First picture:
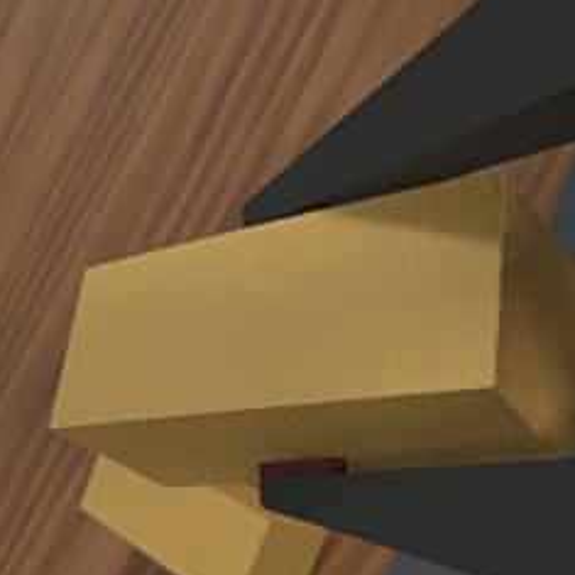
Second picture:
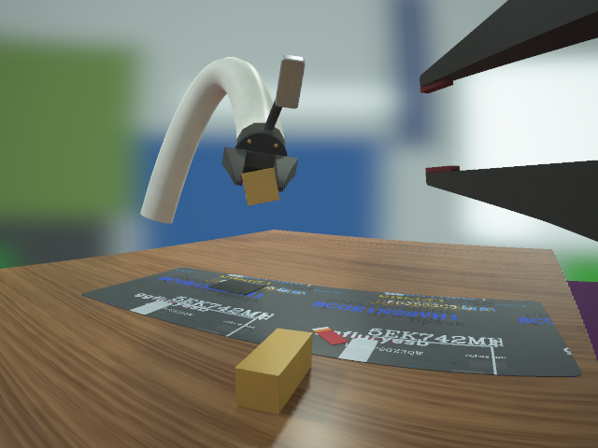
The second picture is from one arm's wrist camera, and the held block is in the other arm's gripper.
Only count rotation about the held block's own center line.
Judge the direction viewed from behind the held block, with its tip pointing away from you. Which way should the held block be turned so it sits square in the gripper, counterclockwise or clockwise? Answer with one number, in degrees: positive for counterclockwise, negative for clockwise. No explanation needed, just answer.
20
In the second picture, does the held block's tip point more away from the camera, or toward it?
toward
